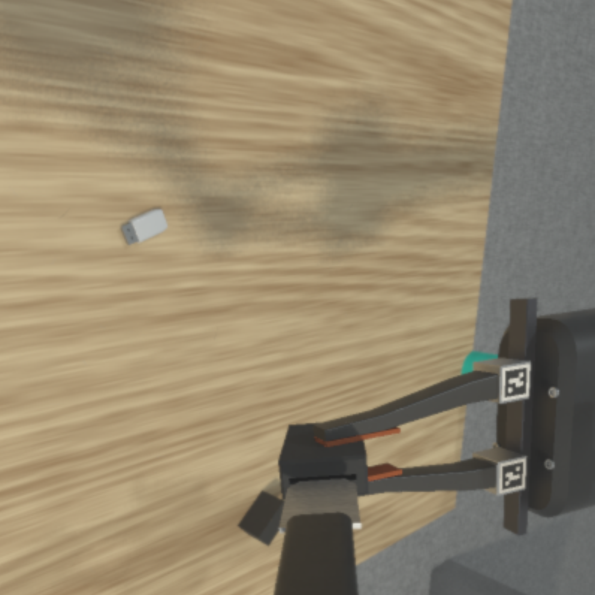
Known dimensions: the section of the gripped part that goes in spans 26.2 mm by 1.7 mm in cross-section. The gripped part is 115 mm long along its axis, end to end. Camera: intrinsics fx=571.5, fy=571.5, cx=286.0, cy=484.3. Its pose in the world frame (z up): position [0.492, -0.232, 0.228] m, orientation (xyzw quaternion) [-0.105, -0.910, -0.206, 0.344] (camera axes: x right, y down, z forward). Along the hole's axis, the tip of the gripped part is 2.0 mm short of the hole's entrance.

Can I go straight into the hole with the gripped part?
Yes. It's lined up and straight, so push it straight in.
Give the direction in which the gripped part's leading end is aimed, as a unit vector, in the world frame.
[-0.71, 0.12, -0.69]
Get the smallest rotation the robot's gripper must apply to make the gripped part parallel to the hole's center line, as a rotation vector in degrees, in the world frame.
[0, 0, 0]
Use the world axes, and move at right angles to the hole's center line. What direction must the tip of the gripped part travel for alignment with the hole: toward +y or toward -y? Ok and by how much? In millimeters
0.1 mm -y
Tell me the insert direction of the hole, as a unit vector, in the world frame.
[-0.72, 0.12, -0.69]
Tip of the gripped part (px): (322, 481)
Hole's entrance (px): (322, 479)
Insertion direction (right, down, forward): [0.07, -0.34, 0.94]
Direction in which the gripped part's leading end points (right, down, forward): [0.07, -0.33, 0.94]
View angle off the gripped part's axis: 19°
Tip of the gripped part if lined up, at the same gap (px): (322, 480)
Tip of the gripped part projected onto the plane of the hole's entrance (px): (322, 479)
